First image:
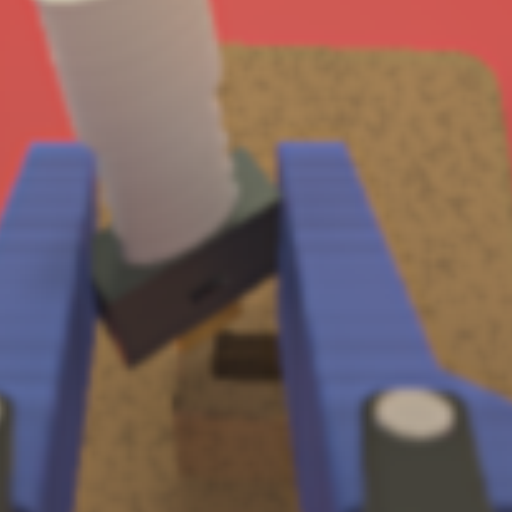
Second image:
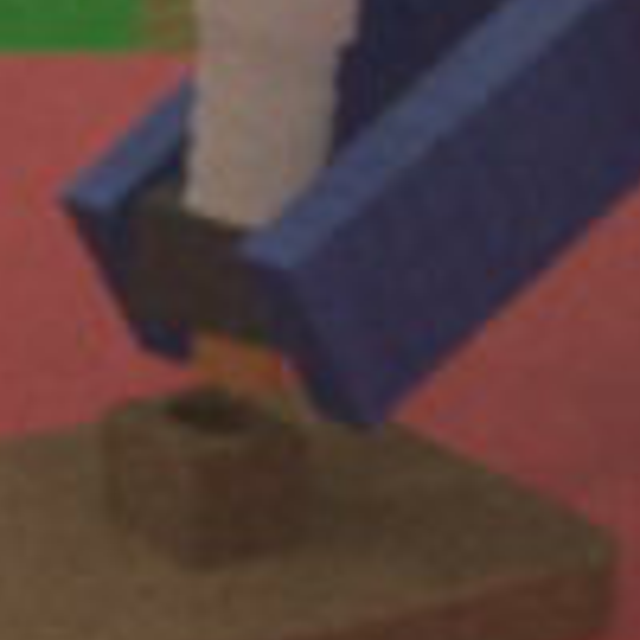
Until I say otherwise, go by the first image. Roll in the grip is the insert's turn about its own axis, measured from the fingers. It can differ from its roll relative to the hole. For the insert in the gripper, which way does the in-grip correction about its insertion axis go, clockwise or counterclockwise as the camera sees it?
clockwise
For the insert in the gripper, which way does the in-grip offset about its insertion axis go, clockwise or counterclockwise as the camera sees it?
counterclockwise
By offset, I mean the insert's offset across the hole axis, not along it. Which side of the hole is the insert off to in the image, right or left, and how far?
Left, 4.7 mm
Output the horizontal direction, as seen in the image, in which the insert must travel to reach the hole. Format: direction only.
right
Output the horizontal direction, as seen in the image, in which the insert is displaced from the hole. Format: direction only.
left
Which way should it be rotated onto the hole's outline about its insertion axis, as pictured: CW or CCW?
CW
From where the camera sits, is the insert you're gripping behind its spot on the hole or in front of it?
Behind
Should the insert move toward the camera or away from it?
toward
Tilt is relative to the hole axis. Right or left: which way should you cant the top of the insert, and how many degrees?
Right, 6 degrees
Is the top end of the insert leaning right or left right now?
Left
